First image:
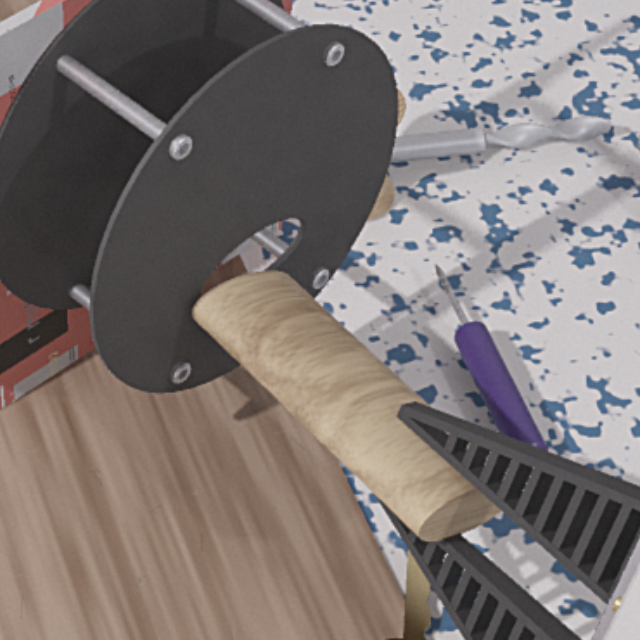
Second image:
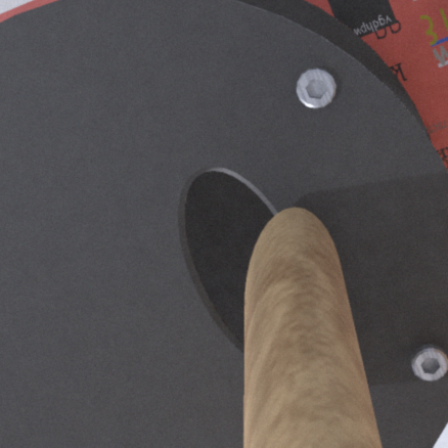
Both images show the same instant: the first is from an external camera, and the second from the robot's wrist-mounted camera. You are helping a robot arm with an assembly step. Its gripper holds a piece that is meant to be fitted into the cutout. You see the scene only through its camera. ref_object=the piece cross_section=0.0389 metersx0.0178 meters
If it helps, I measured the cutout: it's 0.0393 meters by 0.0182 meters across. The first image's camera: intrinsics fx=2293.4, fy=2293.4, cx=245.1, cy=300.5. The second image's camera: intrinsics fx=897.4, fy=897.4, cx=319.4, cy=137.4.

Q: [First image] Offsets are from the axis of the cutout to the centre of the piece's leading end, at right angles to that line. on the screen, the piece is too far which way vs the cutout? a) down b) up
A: a
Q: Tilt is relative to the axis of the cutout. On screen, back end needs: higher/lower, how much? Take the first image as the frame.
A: Higher, 6°
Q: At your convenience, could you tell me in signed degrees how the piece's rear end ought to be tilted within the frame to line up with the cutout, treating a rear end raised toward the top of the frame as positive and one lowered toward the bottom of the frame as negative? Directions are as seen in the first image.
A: +6°
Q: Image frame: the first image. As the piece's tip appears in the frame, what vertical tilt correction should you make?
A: Tip tilted down
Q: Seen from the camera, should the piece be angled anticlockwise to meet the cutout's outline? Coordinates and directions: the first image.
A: Yes
